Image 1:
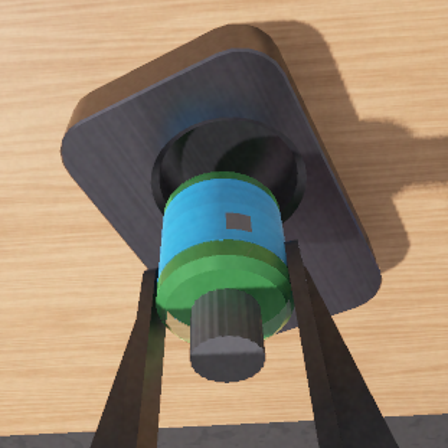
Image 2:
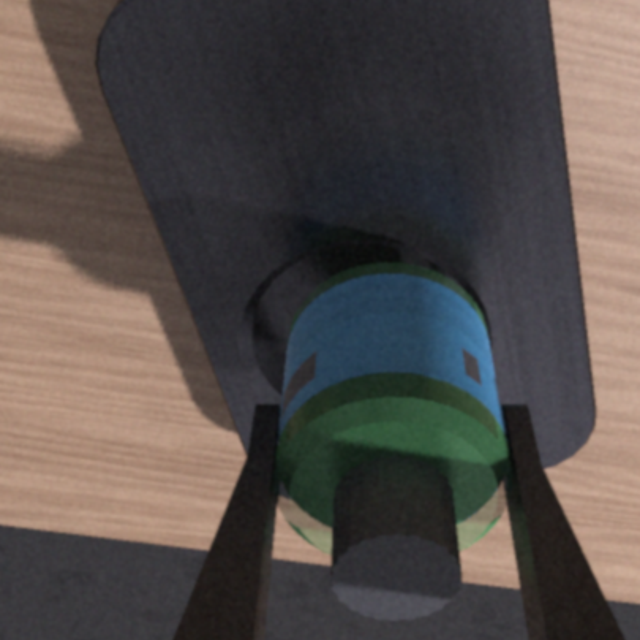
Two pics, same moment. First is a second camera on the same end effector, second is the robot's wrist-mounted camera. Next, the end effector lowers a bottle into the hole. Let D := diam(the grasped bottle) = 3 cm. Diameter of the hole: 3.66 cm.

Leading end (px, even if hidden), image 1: [221, 213]
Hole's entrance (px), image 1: [228, 185]
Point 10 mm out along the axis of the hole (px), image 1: [230, 209]
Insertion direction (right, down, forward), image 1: [-0.01, -0.59, 0.81]
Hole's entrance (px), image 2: [365, 348]
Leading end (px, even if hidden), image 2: [387, 337]
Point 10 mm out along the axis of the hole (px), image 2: [365, 389]
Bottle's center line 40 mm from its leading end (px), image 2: [395, 544]
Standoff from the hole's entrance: 0.0044 m
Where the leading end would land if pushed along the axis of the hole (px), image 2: [386, 320]
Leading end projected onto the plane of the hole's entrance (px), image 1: [221, 203]

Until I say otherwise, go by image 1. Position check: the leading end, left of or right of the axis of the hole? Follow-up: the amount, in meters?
Left, 0.0022 m

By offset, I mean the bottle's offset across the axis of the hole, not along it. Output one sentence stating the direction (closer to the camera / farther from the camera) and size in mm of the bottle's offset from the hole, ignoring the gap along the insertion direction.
The bottle is 6.0 mm farther from the camera.

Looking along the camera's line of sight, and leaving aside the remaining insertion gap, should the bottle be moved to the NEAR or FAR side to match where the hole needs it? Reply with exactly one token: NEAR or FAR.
NEAR
